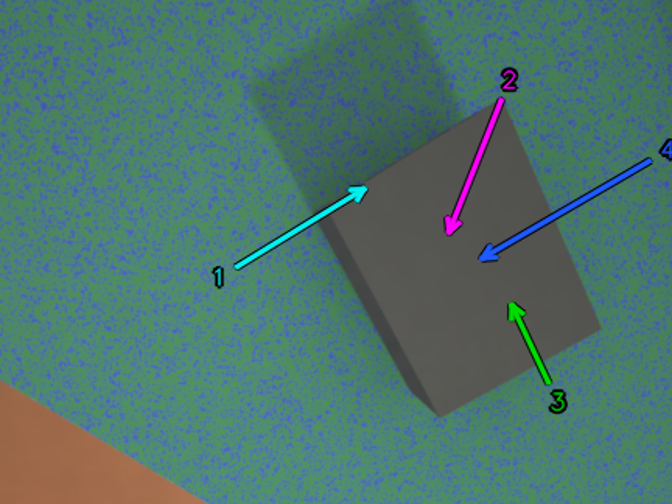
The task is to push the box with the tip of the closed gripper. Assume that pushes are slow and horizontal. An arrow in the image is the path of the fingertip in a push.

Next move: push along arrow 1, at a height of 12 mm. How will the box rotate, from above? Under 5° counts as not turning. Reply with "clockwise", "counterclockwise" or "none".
clockwise
